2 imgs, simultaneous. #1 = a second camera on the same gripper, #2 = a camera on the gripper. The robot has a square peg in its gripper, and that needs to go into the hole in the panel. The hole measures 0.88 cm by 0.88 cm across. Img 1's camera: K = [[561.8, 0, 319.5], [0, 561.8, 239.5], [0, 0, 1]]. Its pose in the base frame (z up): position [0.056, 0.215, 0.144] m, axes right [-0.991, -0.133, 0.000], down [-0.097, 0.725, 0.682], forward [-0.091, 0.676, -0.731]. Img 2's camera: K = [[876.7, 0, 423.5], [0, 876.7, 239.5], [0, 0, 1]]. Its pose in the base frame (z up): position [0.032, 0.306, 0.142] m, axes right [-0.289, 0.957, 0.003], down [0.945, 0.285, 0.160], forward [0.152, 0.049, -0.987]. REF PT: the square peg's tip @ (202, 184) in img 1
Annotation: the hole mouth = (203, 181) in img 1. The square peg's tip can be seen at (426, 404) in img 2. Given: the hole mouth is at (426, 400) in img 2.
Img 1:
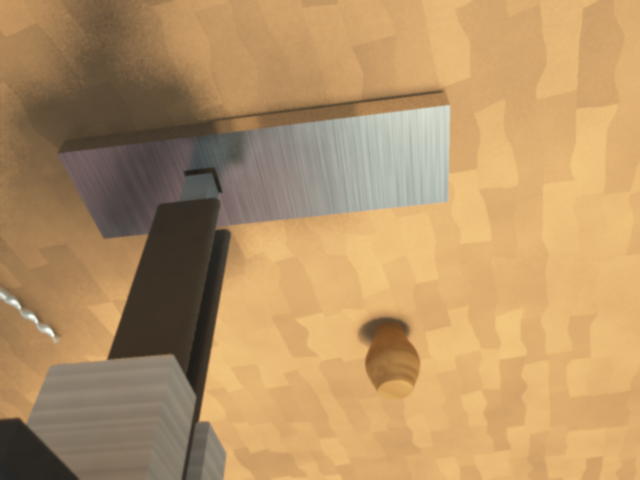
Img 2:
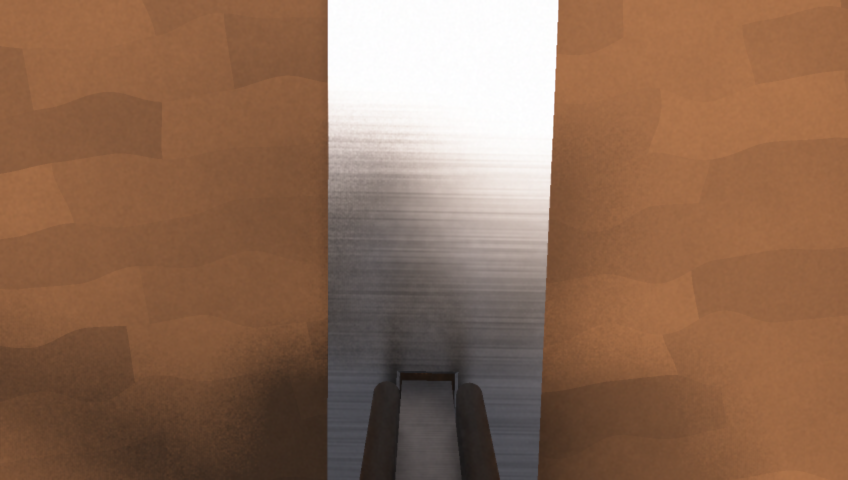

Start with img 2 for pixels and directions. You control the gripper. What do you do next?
It's lined up and straight, so slide it straight in.
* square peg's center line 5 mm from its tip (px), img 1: (200, 195)
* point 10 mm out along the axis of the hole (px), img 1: (198, 203)
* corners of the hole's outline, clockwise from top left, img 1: (185, 171), (214, 168), (221, 191), (193, 194)
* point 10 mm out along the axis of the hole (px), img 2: (427, 423)
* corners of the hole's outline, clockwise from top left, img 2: (399, 373), (455, 374), (453, 427), (398, 426)
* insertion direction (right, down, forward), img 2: [0.00, -0.16, 0.99]
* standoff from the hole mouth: 1.7 mm
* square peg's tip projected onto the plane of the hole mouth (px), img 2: (426, 400)
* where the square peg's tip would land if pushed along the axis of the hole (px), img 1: (203, 181)
